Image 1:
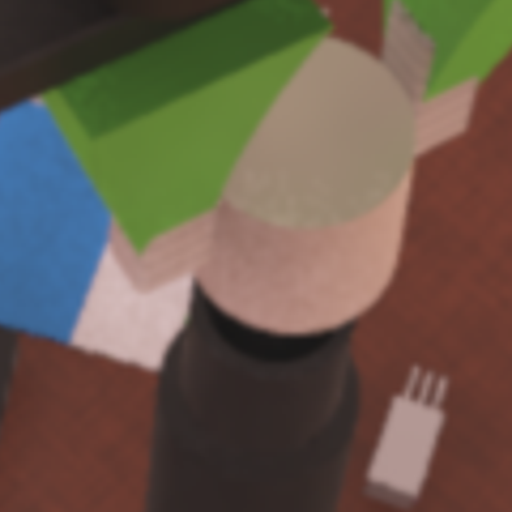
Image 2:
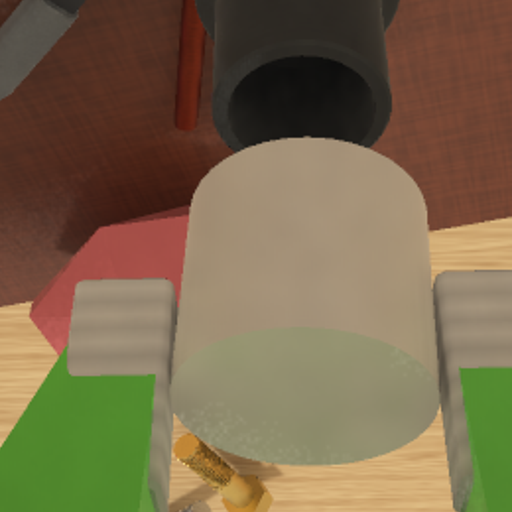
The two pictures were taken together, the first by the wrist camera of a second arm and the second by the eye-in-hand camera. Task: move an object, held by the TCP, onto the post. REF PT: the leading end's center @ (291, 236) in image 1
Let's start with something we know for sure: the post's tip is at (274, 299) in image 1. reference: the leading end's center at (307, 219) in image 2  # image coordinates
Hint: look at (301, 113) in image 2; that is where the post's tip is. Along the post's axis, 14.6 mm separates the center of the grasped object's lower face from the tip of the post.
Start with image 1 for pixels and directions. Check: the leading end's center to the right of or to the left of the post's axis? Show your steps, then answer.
Leading end at (291, 236), post at (274, 299)
Gap along the axis ≈ 14.6 mm
Pushed straight on, it lands at (280, 304)
Its miss has a component of 6.7 px to the right
Scale that way ≈ 8.57 px/mm
Offset = 6.7 / 8.57 = 0.8 mm
Answer: Right

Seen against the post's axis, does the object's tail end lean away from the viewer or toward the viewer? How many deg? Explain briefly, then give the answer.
If it were straight, the object would be seen about 32° from end-on
It's seen about 31° from end-on
Its tail end leans 32 - 31 = 1° toward the viewer, so its leading end points away from the viewer
Answer: 1° toward

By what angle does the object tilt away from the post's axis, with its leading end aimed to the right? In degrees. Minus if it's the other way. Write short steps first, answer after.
Leading end at (291, 236)
20 mm back along its center line: (302, 136)
If it were straight, that would be at (309, 132)
The difference has a component of 6.7 px to the left
At about 9.49 px/mm, that's 6.7 / 9.49 = 0.7 mm
Its tail end leans asin(0.7 / 20) = 2° that way, so its leading end points to the right
Answer: 2

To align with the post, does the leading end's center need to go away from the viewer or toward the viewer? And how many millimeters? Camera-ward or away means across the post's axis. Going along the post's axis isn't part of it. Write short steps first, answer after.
Image 1: leading end at (291, 236), post at (274, 299)
Image 2: leading end at (307, 219), post at (301, 113)
Let g be the gap along the axis, d the offset away from image 1's camera, and s the offset to the right in image 1
s ≈ 0.8 mm
In image 1 it looks 7.0 mm out along the axis: 0.51 g + 0.86 d = 7.0
In image 2 it looks 10.7 mm out along the axis: 0.69 g - 0.54 d + 0.49 s = 10.7
Solving: g = 14.6 mm, d = -0.5 mm
Answer: 0.5 mm away

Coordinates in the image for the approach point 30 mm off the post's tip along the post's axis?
(298, 152)

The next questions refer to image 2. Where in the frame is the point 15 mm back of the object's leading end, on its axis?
(305, 342)

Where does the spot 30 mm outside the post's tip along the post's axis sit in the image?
(309, 340)

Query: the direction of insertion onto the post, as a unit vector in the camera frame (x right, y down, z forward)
[0.00, -0.79, 0.61]

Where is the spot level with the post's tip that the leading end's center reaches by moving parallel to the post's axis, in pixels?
(304, 119)

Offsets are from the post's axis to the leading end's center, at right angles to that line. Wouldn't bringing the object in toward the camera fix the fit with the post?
Yes

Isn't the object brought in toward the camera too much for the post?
No

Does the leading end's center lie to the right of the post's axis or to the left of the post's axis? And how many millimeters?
0.2 mm right

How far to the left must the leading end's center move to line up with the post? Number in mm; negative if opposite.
0.2
